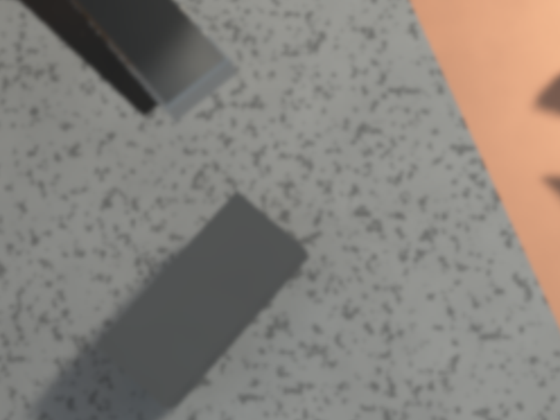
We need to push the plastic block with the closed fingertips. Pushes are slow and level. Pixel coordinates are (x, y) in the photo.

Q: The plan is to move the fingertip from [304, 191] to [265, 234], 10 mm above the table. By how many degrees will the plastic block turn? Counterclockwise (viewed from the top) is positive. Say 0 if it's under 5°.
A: 0
